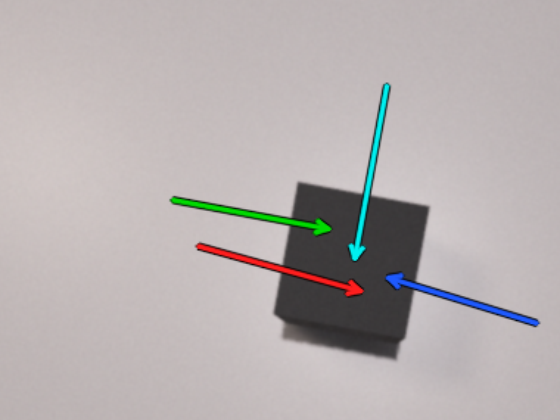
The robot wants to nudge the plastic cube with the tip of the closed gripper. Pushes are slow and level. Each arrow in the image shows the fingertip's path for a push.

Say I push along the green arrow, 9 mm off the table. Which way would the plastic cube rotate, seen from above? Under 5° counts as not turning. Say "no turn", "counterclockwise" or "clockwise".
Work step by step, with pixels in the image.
The push goes from (173, 200) to (328, 228).
In the image, it goes mostly right.
The center of mass is at (351, 269).
The push's line passes above the center of mass.
Pushing right, above the center of mass, turns it clockwise.
Answer: clockwise
